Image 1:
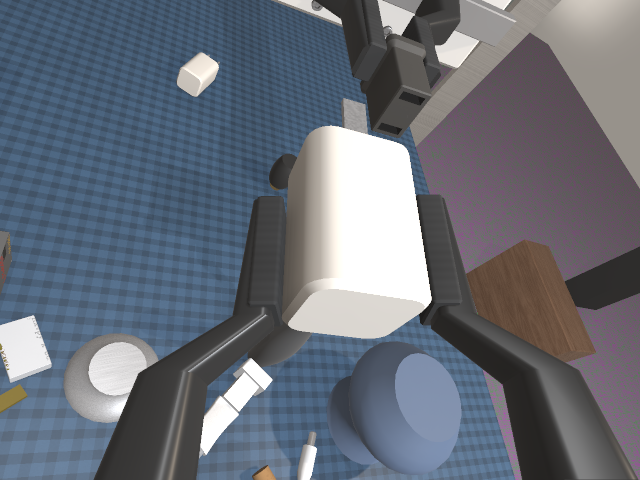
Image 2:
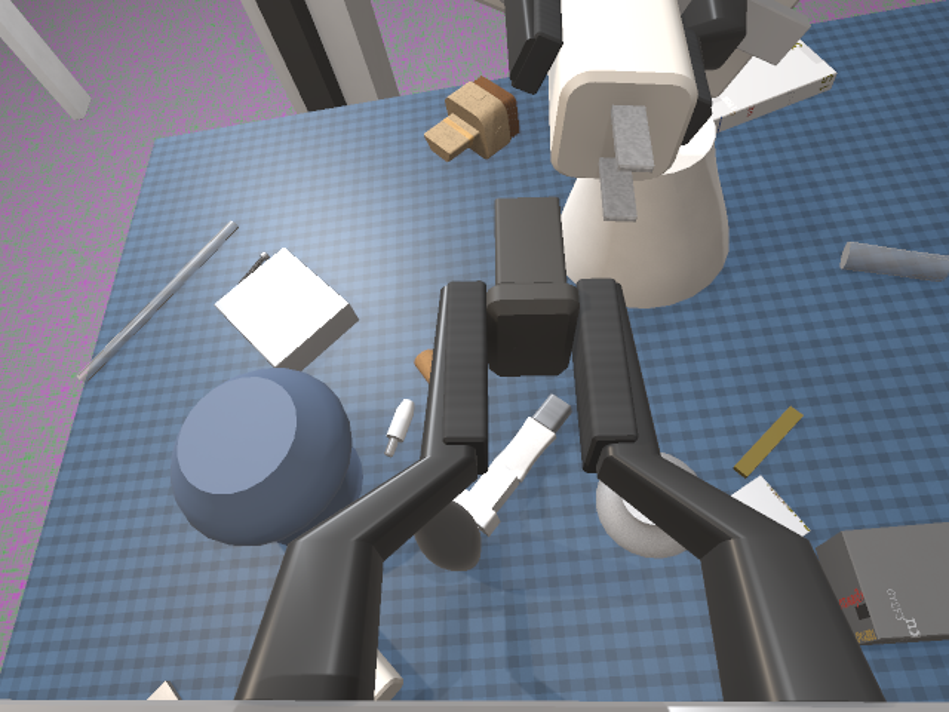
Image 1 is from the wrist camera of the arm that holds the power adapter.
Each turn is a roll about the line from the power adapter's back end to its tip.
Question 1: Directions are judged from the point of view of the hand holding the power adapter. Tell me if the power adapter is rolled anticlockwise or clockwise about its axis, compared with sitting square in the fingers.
Clockwise
